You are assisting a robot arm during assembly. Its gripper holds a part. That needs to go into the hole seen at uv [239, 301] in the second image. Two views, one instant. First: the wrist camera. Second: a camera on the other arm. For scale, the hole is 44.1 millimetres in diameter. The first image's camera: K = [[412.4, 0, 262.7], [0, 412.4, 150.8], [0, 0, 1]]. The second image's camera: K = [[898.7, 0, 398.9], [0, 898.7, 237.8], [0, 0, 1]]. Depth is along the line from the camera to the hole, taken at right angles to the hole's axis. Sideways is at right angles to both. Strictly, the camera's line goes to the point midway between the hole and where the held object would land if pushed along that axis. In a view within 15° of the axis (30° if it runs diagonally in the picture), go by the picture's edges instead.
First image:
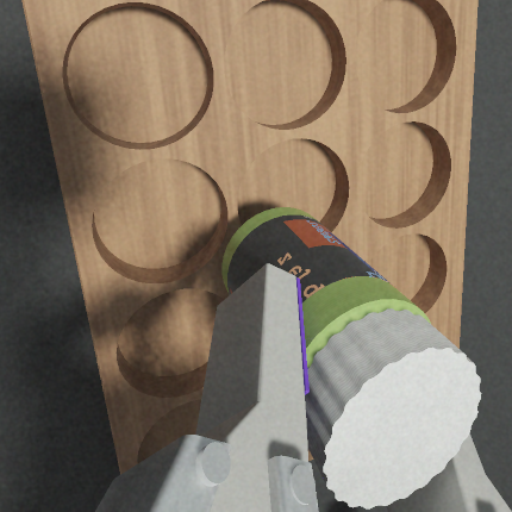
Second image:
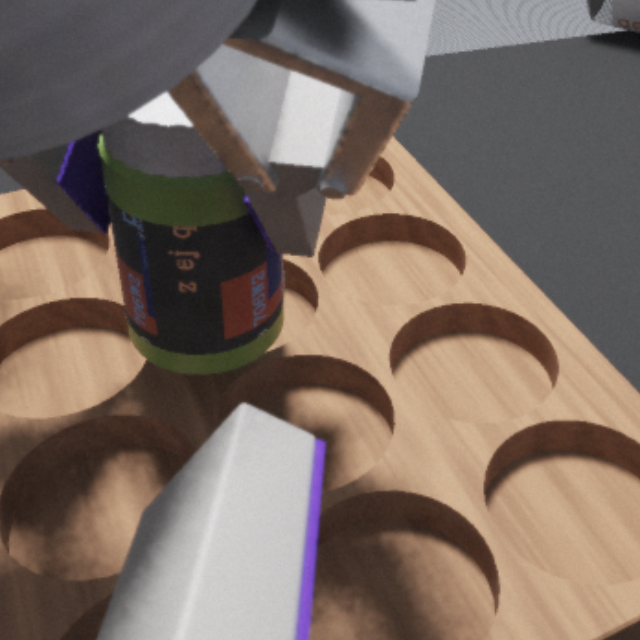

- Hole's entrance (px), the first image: [295, 197]
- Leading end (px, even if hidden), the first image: [274, 257]
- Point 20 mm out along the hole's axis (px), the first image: [319, 217]
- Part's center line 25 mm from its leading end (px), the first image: [306, 298]
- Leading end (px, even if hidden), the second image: [207, 324]
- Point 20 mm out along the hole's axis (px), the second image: [232, 244]
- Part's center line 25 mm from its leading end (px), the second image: [201, 247]
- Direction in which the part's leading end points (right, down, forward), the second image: [-0.07, 0.79, 0.62]
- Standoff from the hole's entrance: 9.8 mm
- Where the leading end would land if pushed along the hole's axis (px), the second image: [211, 352]
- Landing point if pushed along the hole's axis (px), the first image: [265, 245]
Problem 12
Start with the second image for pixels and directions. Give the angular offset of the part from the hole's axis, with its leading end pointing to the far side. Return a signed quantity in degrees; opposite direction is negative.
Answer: +2
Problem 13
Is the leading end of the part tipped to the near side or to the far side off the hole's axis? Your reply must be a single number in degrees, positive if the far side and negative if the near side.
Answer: +2
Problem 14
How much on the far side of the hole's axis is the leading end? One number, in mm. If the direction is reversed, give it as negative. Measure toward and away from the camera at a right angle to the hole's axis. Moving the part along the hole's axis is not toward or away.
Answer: -18.6
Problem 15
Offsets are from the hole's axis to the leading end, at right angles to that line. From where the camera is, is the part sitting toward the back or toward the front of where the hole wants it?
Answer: front
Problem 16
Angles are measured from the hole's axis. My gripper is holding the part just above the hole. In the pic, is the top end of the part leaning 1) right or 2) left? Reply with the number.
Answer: 1
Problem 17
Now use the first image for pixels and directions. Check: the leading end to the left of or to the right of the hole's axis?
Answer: Left
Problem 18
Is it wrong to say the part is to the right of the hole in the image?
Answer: Yes
